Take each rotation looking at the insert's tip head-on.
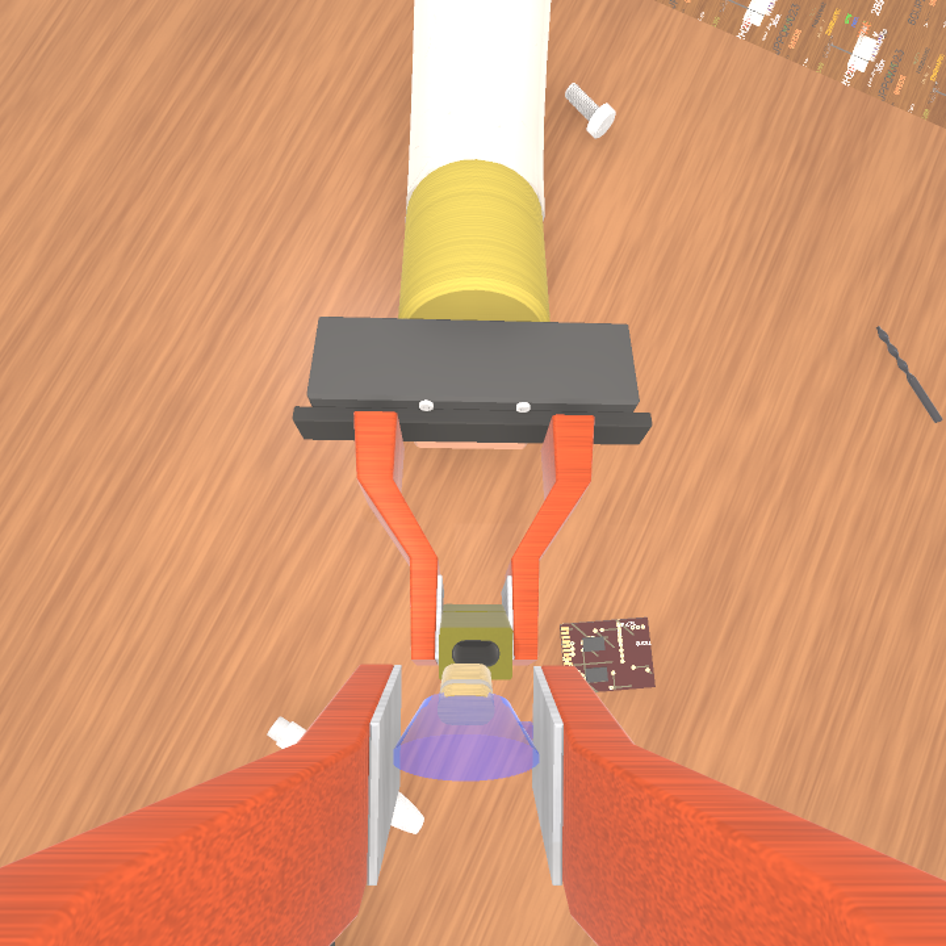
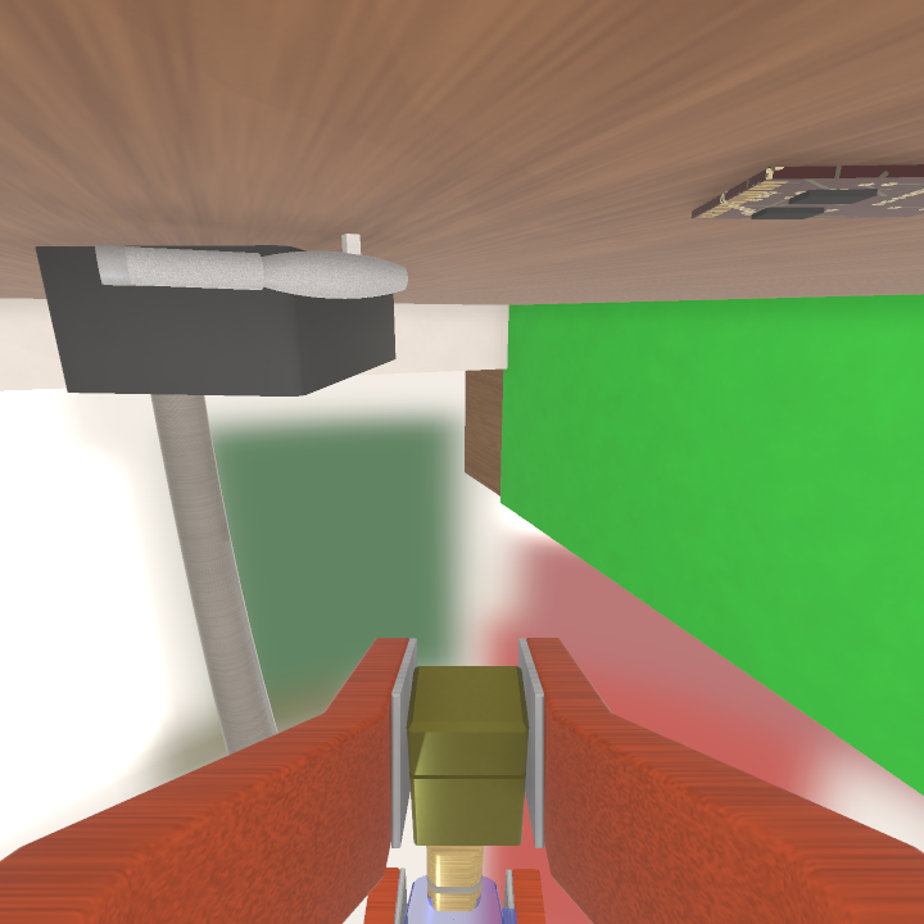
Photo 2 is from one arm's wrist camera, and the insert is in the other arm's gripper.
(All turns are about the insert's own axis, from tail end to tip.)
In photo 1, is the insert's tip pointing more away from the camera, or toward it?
Away
